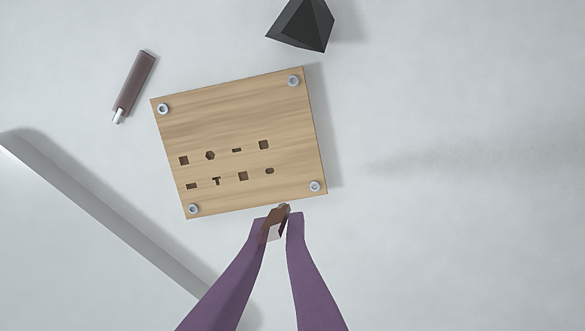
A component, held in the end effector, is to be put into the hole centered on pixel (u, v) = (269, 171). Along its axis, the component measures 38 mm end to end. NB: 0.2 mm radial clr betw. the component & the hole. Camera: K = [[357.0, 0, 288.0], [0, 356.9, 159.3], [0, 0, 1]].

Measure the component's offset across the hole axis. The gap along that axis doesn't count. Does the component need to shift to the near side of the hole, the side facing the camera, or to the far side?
near
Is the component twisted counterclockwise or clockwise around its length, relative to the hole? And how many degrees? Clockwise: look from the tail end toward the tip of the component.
Hard to tell from this view: probably between 10° clockwise and 19° counterclockwise. I'd look again from closer, or from another side.
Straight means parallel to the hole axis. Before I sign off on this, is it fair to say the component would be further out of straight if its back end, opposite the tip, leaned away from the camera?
No
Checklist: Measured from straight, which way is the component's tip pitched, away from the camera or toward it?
The tip is pitched 6° away from the camera.
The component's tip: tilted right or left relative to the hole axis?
right
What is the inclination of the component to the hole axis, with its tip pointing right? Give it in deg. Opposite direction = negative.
5
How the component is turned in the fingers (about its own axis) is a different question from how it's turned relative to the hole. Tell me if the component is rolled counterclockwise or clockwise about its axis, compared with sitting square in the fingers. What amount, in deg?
Can't tell exactly from this view: somewhere between 11° clockwise and 19° counterclockwise. A closer look or another angle would help.
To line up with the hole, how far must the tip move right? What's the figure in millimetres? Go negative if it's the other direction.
-9.1
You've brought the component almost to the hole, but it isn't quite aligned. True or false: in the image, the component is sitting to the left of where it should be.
False
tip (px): (282, 205)
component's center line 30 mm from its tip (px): (271, 230)
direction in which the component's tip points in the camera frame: [0.11, -0.13, 0.99]
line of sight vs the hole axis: 18°
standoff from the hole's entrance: 26.5 mm
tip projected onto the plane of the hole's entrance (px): (286, 184)
